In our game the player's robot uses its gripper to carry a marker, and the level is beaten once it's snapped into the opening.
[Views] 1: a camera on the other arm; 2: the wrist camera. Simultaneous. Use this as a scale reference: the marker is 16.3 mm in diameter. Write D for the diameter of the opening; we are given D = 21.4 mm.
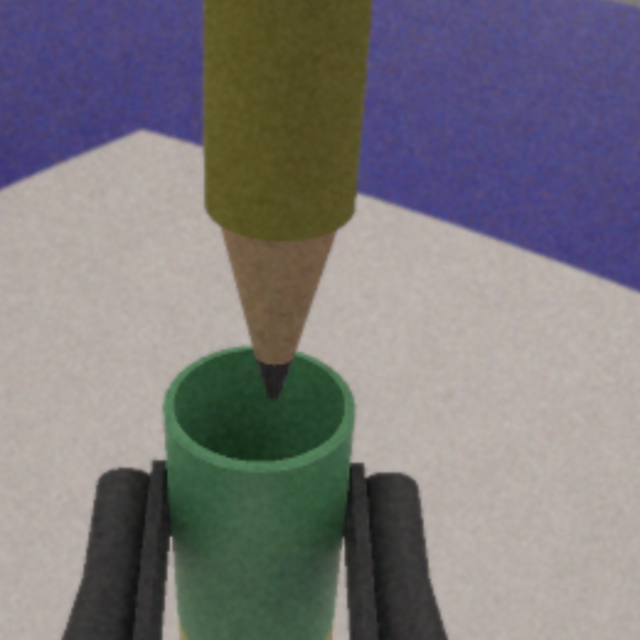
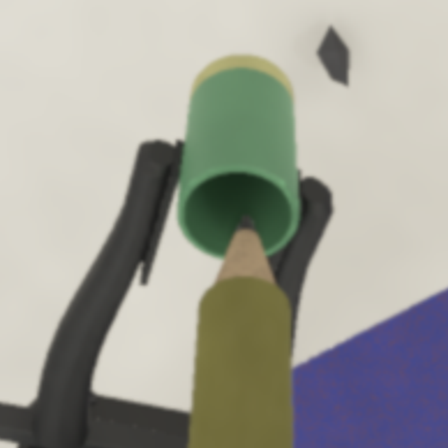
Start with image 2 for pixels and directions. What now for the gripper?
It's lined up and straight, so push it straight in.
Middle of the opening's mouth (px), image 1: (259, 402)
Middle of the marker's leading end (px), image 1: (273, 396)
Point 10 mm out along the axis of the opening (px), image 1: (260, 338)
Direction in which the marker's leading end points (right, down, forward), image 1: [-0.05, 0.67, 0.74]
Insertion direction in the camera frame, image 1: [-0.05, 0.67, 0.74]
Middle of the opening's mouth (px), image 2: (237, 216)
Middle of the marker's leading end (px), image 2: (246, 218)
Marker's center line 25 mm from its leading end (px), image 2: (244, 301)
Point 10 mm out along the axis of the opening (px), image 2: (236, 246)
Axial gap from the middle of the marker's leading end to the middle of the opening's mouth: 0.07 cm
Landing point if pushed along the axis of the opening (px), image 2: (246, 216)
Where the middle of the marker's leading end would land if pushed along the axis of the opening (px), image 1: (273, 400)
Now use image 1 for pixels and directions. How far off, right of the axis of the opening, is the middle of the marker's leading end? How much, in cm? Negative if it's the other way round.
0.17
